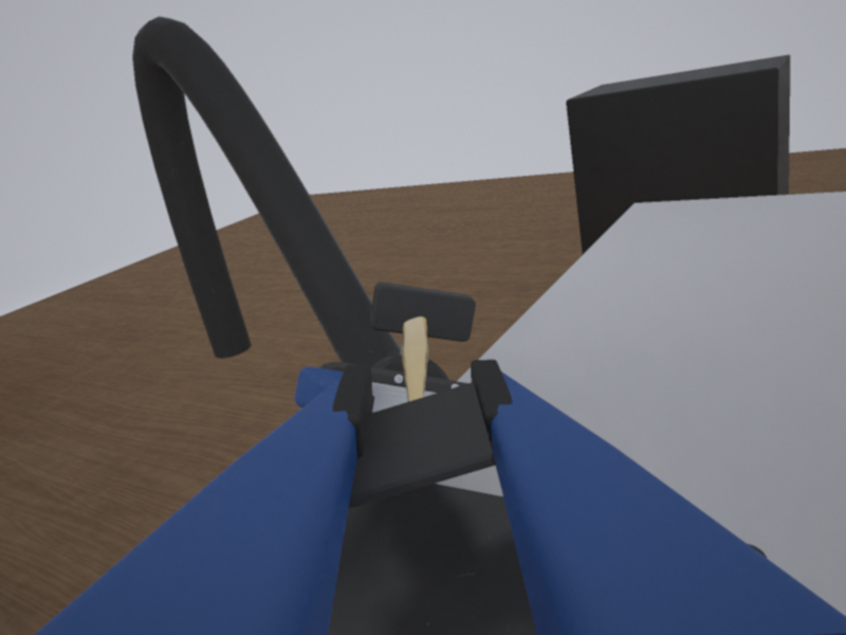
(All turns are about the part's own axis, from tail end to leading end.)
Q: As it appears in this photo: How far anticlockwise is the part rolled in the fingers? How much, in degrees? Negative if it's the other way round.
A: 16
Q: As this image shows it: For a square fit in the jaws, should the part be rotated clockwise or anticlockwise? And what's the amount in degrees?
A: Clockwise, 16 degrees
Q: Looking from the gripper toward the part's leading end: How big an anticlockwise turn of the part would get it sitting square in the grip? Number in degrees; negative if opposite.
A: -16
